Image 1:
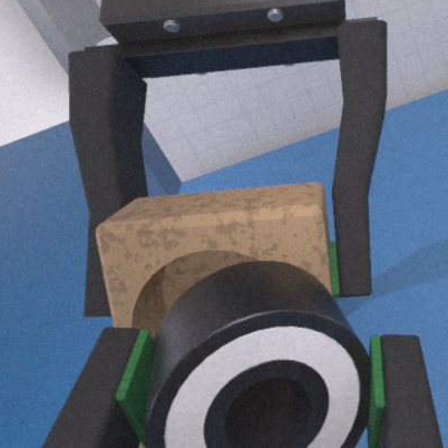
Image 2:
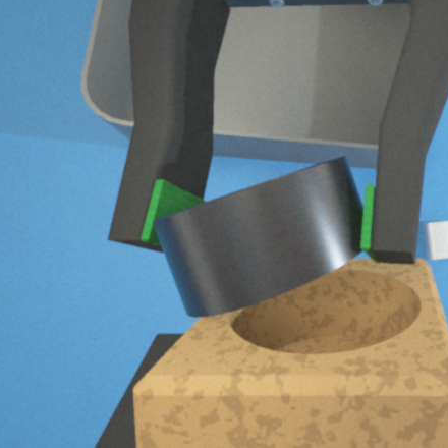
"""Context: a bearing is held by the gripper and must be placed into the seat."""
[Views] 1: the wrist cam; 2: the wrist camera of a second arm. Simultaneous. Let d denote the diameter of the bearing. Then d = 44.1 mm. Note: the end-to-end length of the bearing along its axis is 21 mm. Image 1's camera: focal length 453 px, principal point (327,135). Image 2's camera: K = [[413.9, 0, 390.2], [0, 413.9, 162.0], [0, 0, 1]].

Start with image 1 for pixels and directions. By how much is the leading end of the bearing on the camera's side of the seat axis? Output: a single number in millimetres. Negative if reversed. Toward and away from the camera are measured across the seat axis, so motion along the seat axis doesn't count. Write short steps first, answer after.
Image 1: leading end at (251,349), seat at (219,332)
Image 2: leading end at (285,268), seat at (328,302)
Let g be the gap along the axis, d the offset away from image 1's camera, and s the offset to the right in image 1
s ≈ 8.6 mm
In image 1 it looks 0.7 mm out along the axis: 0.58 g + 0.81 d - 0.05 s = 0.7
In image 2 it looks 8.1 mm out along the axis: 0.91 g + 0.34 d + 0.23 s = 8.1
Solving: g = 8.5 mm, d = -4.7 mm
=> 4.7

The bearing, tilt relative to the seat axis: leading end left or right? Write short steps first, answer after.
Leading end at (251,349)
20 mm back along its center line: (268,414)
If it were straight, that would be at (232,416)
The difference has a component of 34.1 px right
At about 5.26 px/mm, that's 34.1 / 5.26 = 6.5 mm
Its back end leans asin(6.5 / 20) = 19° that way, so its leading end points left
=> left

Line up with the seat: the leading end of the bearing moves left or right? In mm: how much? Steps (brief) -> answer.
Leading end at (251,349), seat at (219,332)
Gap along the axis ≈ 8.5 mm
Pushed straight in, it lands at (257,327)
Its miss has a component of 34.5 px right
Scale that way ≈ 3.99 px/mm
Offset = 34.5 / 3.99 = 8.6 mm
=> left, 8.6 mm
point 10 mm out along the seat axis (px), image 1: (208,359)
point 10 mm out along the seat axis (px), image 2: (327,261)
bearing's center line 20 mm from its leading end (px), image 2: (256,188)
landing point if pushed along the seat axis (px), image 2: (286,303)
